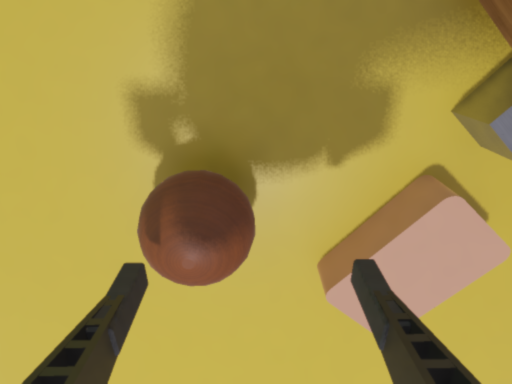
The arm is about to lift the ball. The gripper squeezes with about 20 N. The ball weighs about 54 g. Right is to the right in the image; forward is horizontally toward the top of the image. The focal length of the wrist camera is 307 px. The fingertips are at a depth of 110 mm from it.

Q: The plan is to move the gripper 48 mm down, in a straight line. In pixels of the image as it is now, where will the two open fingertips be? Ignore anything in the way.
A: (176, 208) and (323, 206)

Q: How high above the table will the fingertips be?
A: 22 mm

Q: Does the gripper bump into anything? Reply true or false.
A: true

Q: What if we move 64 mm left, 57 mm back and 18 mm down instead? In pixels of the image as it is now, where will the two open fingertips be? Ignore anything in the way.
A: (45, 340) and (195, 337)

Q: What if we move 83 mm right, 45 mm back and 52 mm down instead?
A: (331, 271) and (456, 269)
